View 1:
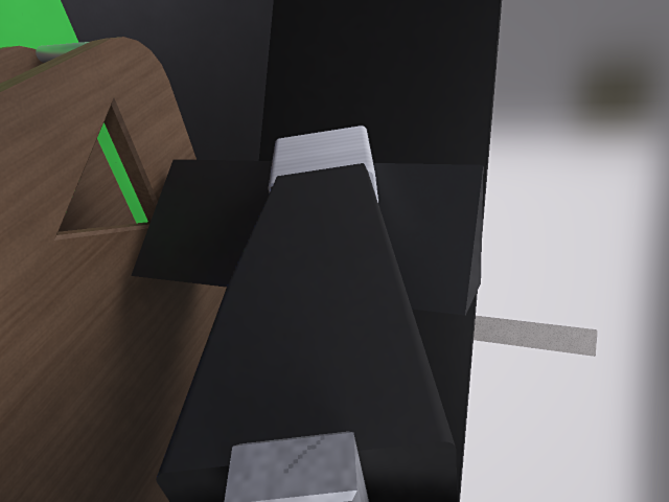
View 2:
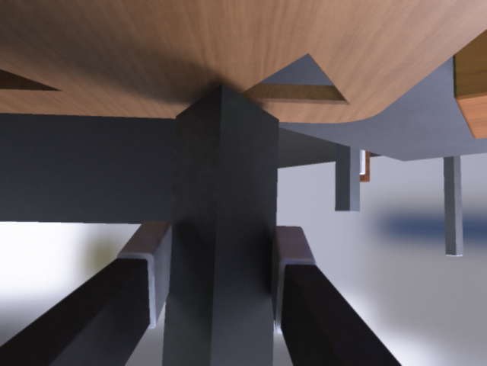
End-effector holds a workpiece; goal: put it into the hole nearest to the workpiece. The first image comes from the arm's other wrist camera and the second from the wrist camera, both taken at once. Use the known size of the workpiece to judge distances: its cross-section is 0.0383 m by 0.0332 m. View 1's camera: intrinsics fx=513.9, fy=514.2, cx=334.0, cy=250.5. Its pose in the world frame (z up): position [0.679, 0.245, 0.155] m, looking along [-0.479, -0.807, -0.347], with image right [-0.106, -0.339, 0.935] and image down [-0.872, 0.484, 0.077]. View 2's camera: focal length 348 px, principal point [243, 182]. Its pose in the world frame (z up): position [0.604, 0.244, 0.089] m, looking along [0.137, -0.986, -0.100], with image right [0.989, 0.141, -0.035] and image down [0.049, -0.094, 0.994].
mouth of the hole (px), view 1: [117, 188]
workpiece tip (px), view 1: [174, 231]
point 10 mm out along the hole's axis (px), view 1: [146, 189]
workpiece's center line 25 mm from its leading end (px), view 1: [243, 236]
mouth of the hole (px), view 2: [294, 89]
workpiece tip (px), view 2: [226, 108]
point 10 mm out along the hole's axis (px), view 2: [293, 121]
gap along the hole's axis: 3.2 mm
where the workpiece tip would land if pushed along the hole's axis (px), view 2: [226, 99]
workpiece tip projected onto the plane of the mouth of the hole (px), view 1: [165, 230]
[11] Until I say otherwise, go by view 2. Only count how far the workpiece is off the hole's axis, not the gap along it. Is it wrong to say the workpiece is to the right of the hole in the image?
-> Yes
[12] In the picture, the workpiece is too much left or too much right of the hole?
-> Too much left
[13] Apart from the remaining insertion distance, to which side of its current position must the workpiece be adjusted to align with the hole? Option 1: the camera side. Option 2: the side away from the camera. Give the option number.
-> 1
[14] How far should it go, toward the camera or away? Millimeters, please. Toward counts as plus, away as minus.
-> +9.8 mm
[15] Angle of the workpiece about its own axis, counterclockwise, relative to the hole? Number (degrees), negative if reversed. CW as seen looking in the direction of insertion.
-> 0
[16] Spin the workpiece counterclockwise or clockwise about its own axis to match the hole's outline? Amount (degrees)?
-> 0°
